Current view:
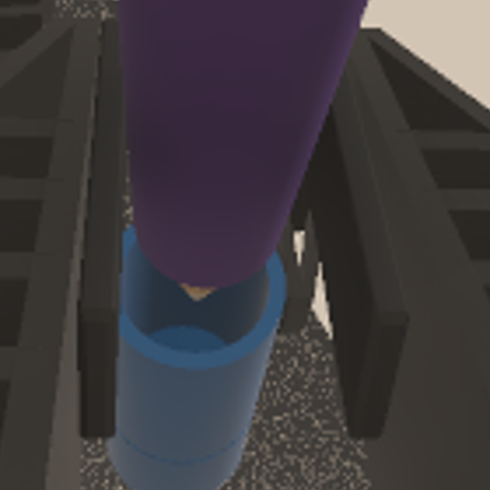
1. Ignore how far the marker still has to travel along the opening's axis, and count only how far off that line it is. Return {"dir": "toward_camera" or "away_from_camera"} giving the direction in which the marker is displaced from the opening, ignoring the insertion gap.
{"dir": "toward_camera"}
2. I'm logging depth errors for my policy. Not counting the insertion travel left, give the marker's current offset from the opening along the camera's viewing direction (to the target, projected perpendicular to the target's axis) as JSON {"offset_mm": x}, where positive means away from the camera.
{"offset_mm": -4.8}
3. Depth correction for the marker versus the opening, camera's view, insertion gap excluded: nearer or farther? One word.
farther
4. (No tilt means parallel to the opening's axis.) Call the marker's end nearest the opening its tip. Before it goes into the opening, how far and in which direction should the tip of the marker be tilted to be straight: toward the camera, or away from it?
13° toward the camera
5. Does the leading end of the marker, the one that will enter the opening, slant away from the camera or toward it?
away
